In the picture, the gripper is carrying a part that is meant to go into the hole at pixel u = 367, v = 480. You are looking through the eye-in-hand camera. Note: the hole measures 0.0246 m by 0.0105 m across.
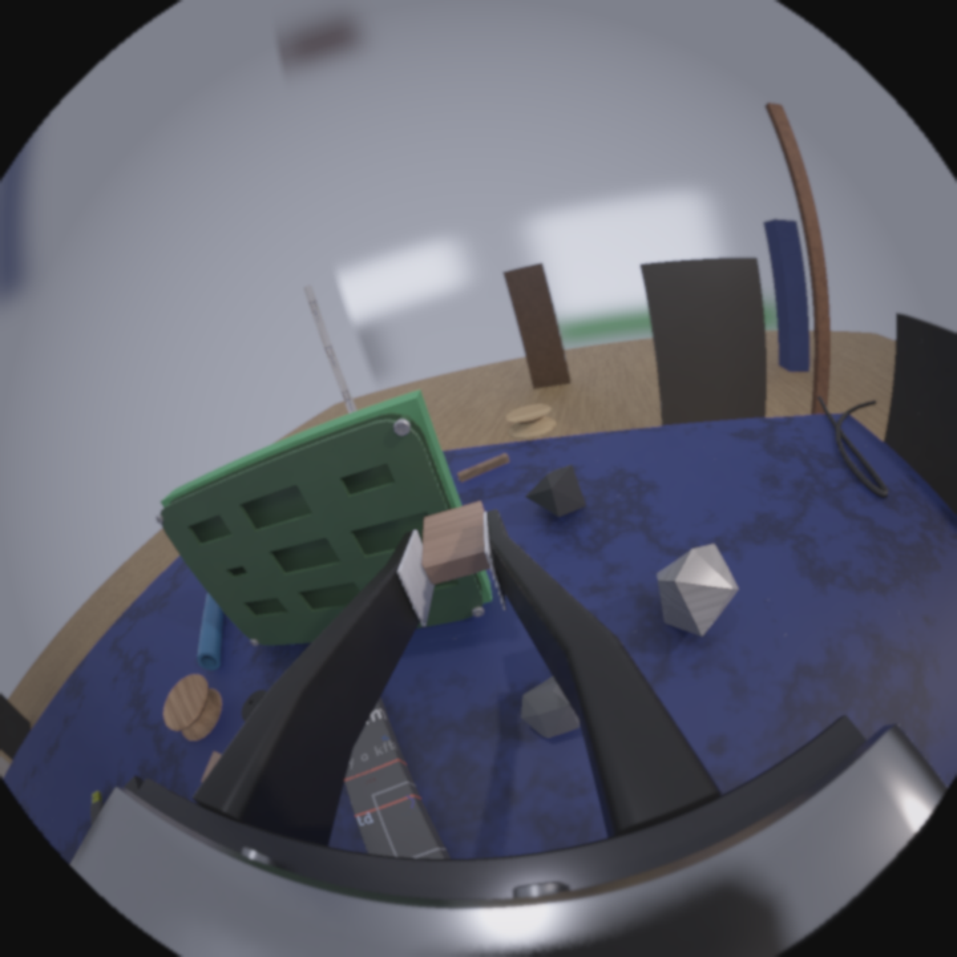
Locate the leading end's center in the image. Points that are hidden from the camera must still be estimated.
[455, 518]
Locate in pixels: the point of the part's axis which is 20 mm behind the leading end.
[458, 546]
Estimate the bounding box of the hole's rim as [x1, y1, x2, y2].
[339, 463, 395, 497]
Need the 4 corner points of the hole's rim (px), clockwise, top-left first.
[339, 478], [387, 463], [395, 483], [348, 497]
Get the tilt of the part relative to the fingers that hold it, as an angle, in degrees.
10
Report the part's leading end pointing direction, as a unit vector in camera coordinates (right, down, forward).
[-0.10, -0.41, 0.91]
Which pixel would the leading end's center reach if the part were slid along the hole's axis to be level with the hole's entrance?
[455, 498]
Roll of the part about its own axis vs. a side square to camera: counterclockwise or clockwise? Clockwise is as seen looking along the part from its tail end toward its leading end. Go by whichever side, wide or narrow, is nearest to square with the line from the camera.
counterclockwise
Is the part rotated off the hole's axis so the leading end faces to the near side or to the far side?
far side
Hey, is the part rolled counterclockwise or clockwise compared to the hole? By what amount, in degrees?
0°
